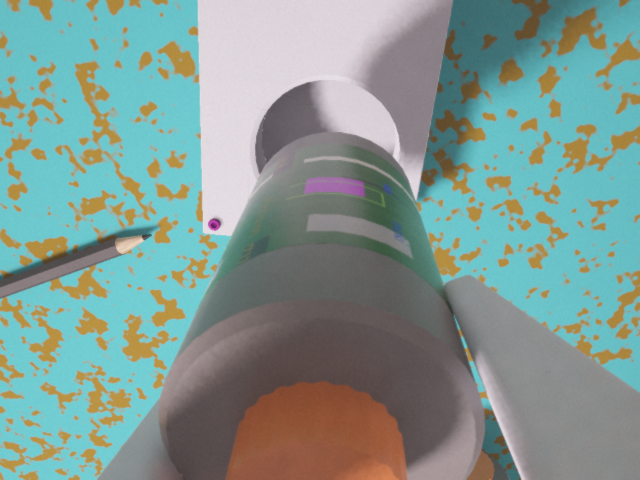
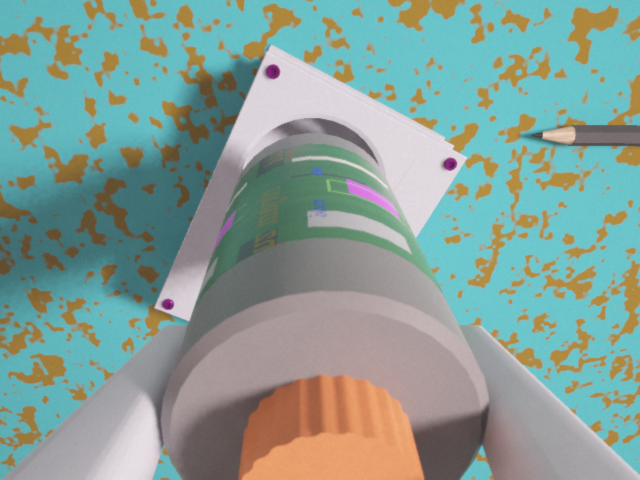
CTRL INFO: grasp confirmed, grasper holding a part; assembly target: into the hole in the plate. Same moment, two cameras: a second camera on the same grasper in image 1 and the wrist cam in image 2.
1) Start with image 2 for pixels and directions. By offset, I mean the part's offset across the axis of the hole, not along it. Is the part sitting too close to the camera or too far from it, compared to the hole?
Too close
